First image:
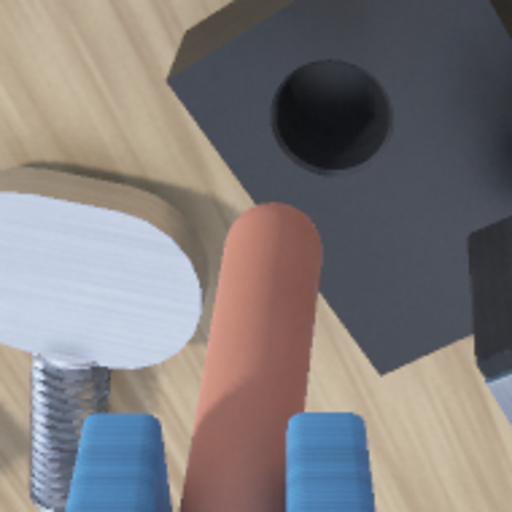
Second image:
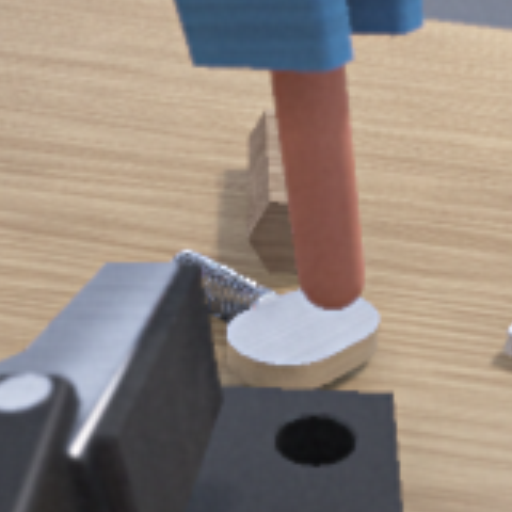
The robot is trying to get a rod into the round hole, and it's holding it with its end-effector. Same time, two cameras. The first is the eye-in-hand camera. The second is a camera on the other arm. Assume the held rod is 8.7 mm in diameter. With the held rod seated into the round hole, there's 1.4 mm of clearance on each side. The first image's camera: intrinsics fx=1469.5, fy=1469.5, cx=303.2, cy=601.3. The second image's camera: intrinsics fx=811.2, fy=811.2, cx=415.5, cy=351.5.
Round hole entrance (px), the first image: x=331, y=120
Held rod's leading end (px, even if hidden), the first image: x=277, y=221
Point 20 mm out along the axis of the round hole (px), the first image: x=308, y=224
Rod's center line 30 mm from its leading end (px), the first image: x=241, y=474
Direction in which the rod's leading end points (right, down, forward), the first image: [0.08, -0.81, 0.58]
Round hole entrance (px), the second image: x=315, y=438
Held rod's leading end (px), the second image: x=335, y=307
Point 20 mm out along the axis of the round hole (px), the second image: x=320, y=316
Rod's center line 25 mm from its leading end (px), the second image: x=313, y=114
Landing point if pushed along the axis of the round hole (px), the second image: x=328, y=429
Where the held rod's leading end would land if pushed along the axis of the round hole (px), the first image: x=304, y=114
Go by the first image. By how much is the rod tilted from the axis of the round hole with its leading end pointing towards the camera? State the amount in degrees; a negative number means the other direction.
+9
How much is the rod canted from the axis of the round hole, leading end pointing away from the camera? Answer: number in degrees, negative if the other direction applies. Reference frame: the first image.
-9
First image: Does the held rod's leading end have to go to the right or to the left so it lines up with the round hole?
Right
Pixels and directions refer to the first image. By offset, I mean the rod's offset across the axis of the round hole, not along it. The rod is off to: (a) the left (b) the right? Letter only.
a
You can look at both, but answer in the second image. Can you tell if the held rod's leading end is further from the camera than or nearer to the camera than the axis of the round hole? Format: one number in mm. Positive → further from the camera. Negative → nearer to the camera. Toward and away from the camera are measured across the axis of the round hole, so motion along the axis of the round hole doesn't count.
+2.1
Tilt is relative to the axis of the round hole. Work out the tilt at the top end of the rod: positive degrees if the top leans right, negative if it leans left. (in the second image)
-9°
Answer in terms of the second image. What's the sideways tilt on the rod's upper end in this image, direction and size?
Left, 9°
